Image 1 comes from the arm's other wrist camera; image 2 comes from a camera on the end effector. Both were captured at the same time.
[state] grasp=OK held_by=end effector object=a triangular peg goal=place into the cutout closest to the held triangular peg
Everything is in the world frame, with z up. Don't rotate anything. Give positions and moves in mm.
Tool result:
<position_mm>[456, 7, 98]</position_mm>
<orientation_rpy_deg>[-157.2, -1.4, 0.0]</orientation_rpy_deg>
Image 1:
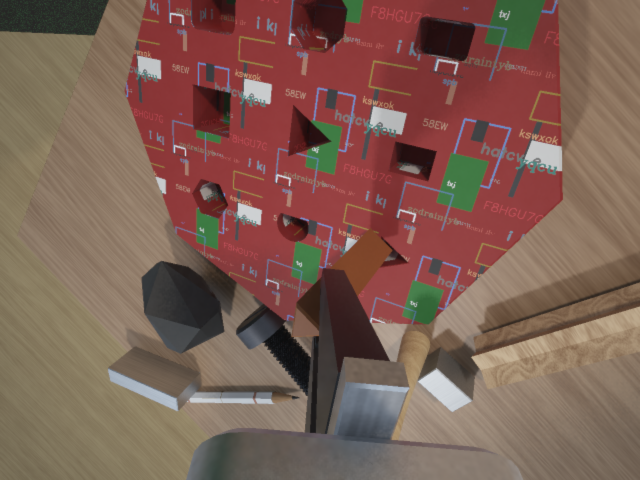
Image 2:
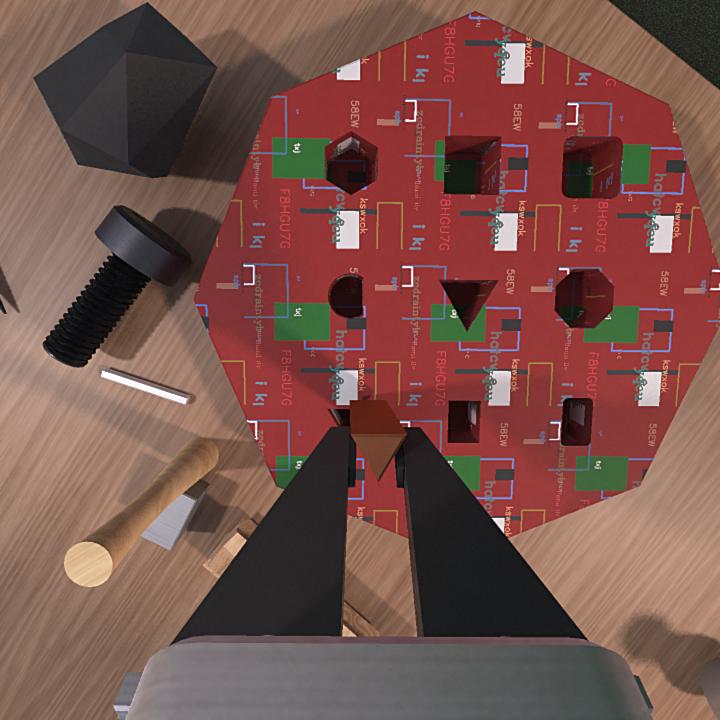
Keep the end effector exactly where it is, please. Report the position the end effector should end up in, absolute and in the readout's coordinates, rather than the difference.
[456, 7, 98]
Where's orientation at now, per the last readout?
[-157.2, -1.4, 0.0]
